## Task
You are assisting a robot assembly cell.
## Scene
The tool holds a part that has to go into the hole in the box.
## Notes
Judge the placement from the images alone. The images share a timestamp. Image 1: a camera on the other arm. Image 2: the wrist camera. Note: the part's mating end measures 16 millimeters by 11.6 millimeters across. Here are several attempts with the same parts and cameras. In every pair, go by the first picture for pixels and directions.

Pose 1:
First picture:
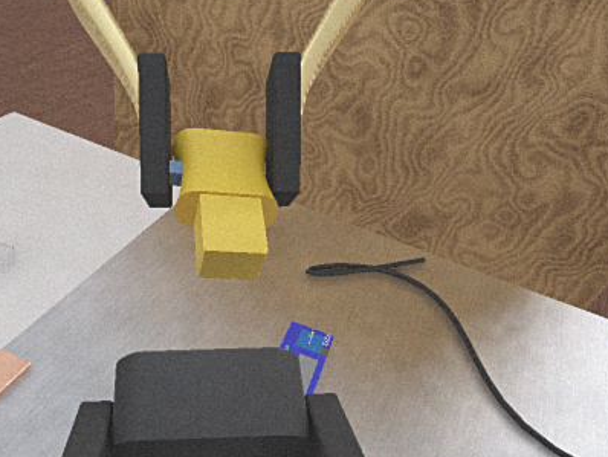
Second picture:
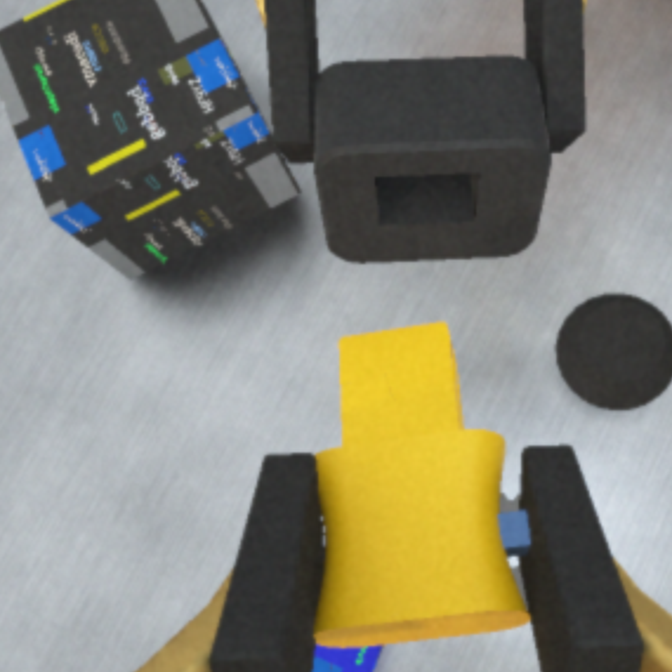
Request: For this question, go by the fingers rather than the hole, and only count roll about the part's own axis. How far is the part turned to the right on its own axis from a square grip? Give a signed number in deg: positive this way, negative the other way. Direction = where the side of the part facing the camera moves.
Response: 9
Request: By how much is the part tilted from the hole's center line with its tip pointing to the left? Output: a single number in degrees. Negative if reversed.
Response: -1

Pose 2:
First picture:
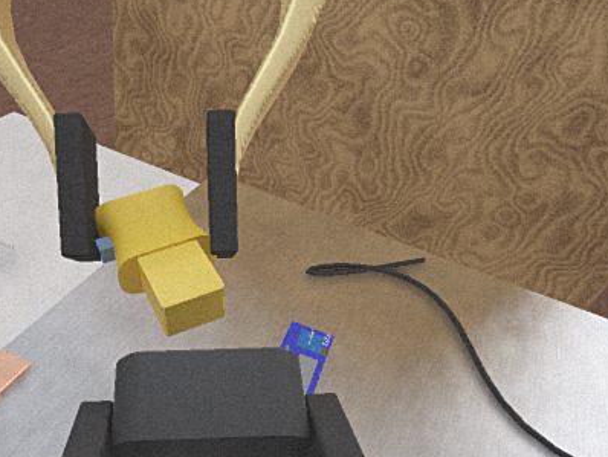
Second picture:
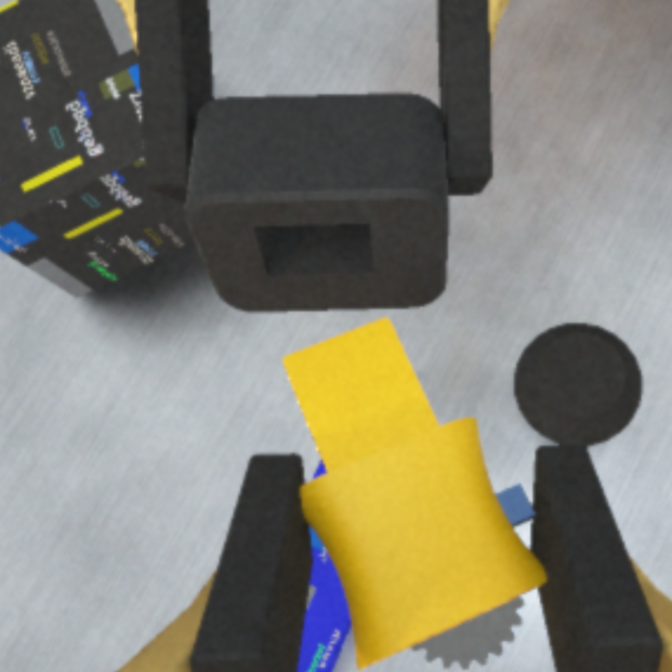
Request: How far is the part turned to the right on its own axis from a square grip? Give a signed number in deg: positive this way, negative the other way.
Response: -1
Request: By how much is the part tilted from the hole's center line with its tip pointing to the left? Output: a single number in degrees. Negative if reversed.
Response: -22

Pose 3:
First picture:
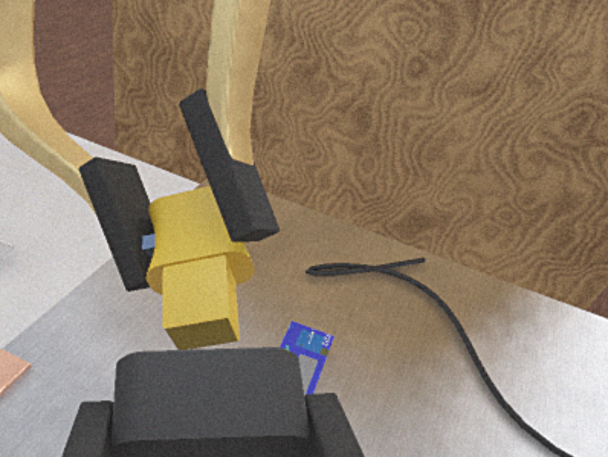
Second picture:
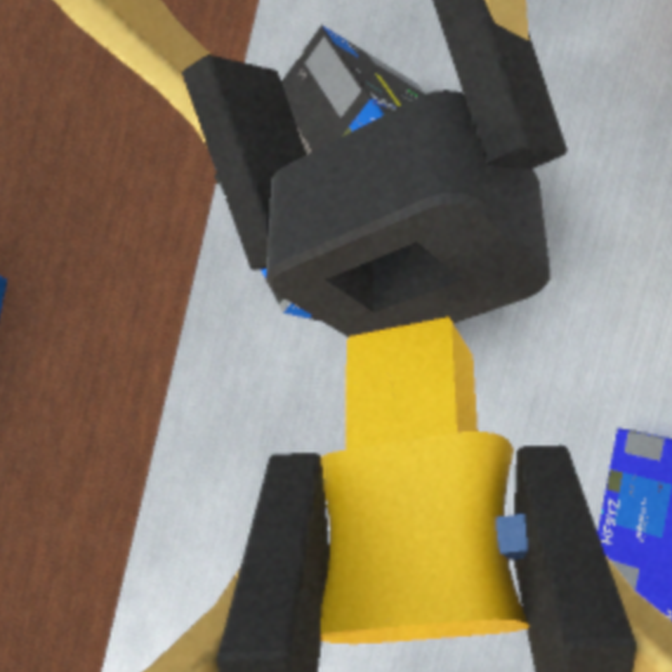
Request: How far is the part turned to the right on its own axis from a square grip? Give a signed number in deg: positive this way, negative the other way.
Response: 19
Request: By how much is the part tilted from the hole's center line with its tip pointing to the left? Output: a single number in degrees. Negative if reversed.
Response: 0

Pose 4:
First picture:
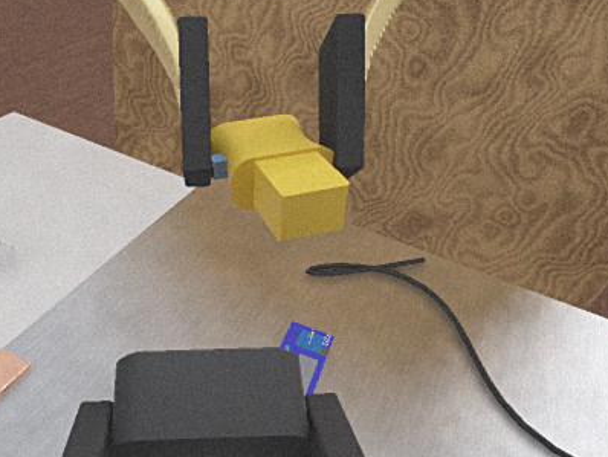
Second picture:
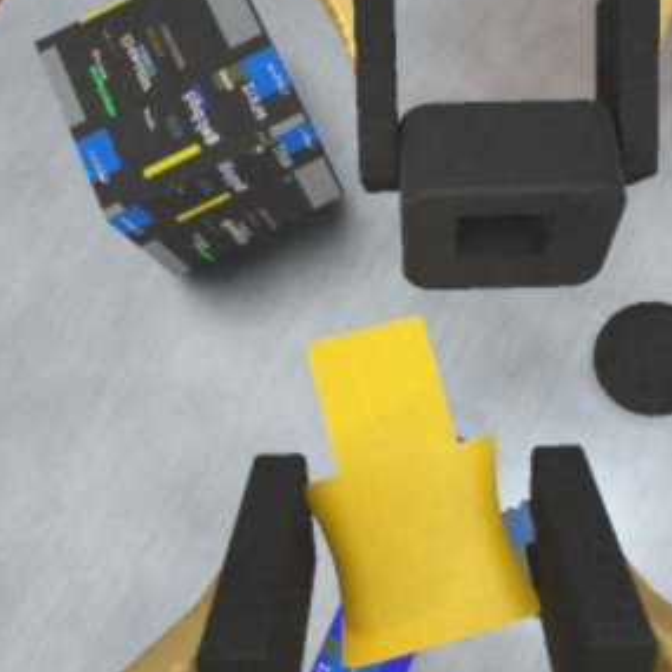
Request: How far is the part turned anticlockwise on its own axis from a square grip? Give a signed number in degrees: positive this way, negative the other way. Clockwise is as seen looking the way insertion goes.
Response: -2
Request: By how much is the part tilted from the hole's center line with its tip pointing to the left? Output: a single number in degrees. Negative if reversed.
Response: -16
